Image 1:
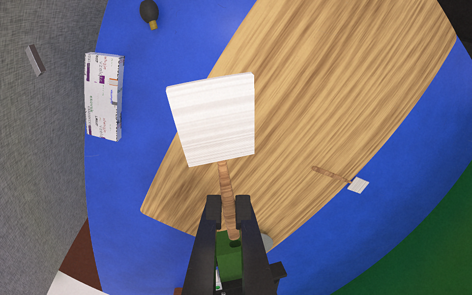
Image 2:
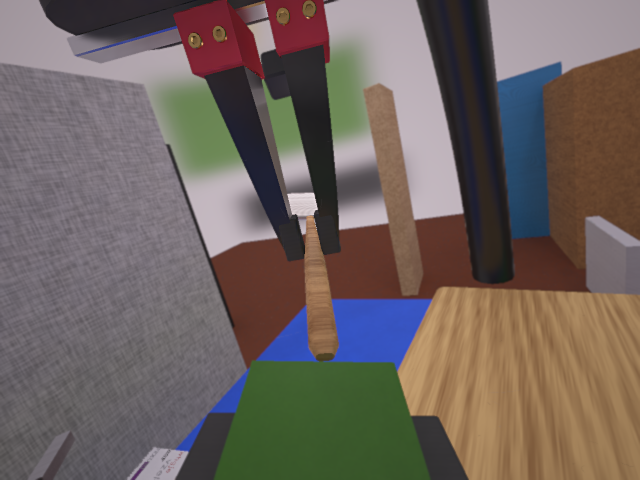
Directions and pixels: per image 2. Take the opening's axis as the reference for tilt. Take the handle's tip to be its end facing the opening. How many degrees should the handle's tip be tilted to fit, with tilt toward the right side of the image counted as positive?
-5°
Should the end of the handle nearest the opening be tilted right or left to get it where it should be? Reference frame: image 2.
left
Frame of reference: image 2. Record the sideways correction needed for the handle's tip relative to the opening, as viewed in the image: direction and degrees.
Left, 5°
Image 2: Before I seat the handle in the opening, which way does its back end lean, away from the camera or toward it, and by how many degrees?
Toward the camera, by 8 degrees.
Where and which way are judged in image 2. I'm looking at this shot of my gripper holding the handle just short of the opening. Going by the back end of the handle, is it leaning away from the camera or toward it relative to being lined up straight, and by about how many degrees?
Toward the camera, 8°
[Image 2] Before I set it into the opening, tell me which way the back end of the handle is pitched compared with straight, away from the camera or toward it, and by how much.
Toward the camera by 8°
